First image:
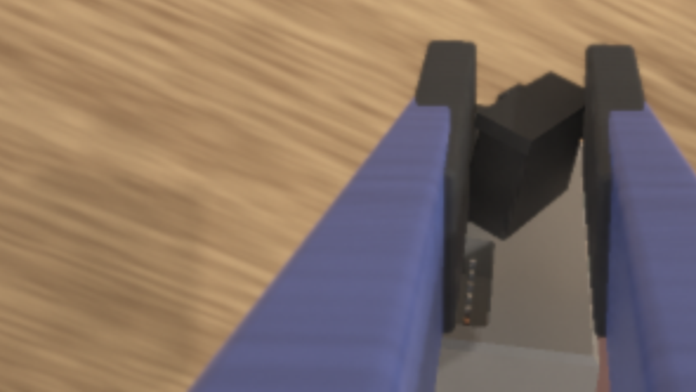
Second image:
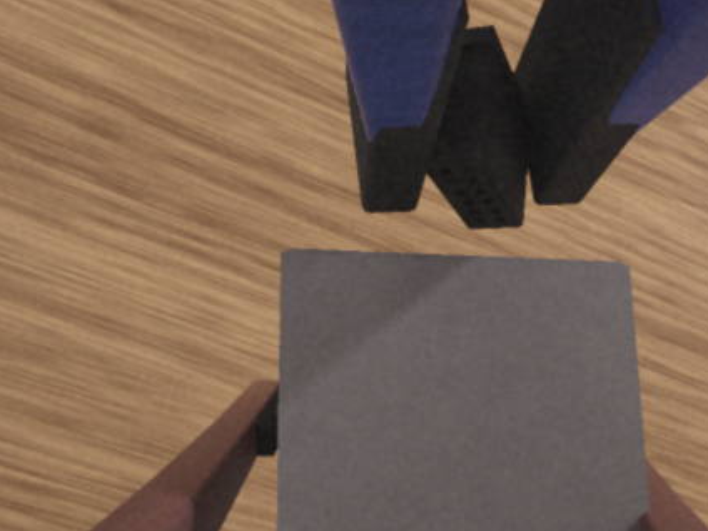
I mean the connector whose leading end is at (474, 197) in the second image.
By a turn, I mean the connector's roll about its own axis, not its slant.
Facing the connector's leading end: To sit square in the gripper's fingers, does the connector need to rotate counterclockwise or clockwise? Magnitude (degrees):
Clockwise, 29 deg
